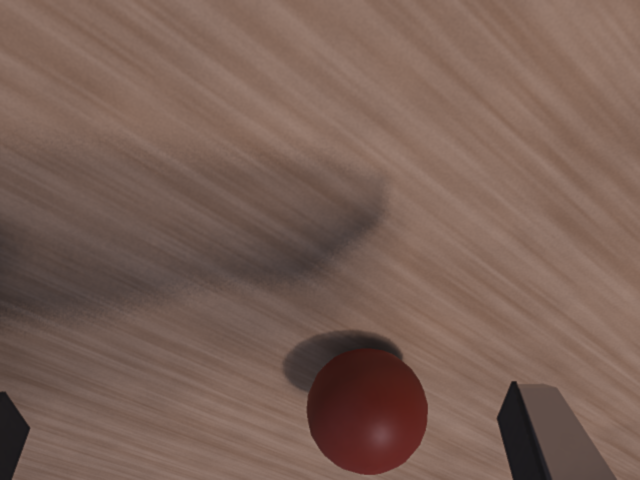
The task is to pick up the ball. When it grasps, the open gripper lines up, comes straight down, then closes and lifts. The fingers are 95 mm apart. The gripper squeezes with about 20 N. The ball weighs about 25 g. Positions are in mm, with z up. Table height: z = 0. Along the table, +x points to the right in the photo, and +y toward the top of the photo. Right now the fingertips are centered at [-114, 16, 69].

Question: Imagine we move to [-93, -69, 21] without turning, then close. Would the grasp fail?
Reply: No
